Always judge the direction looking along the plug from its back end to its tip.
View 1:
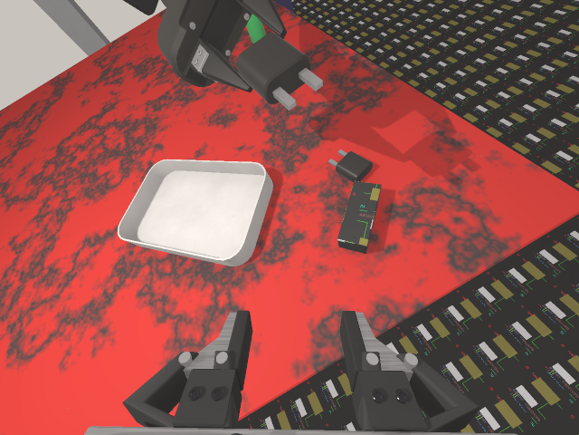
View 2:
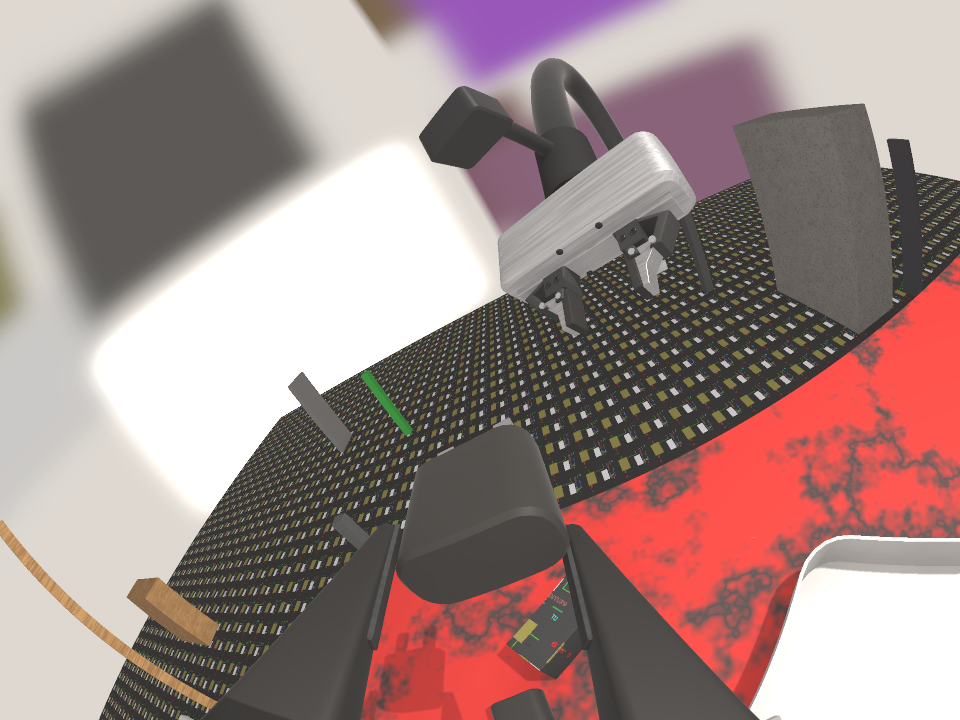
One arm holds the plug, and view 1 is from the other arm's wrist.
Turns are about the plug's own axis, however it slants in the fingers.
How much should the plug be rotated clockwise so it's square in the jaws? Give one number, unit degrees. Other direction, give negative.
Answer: 29
